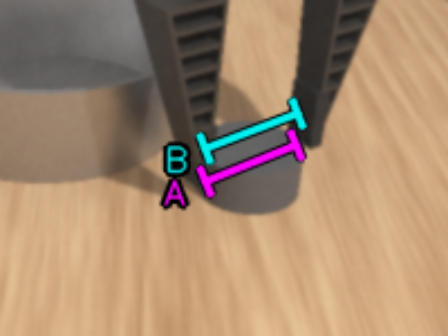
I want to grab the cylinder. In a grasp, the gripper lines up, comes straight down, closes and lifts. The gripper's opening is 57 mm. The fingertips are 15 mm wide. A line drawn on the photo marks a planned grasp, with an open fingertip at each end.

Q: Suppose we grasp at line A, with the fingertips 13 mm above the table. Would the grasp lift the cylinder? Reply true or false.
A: true
